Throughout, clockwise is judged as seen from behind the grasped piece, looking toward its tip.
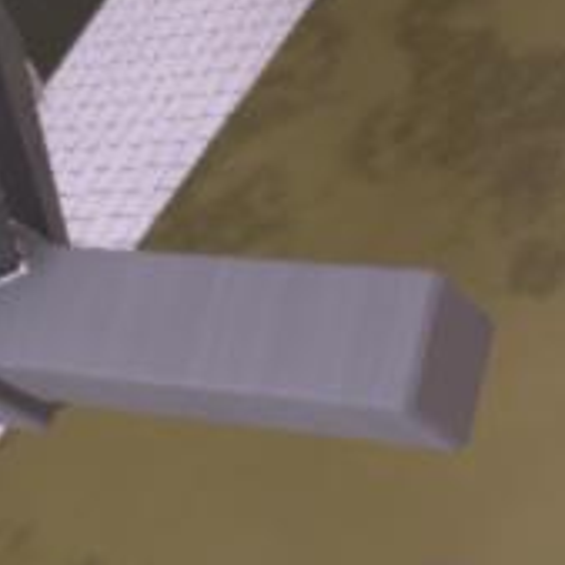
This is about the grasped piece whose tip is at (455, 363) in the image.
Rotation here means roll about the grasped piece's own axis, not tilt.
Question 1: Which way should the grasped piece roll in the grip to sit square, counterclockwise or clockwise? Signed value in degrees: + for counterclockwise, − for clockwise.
15

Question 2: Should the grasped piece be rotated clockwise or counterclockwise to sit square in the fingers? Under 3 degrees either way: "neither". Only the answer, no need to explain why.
counterclockwise
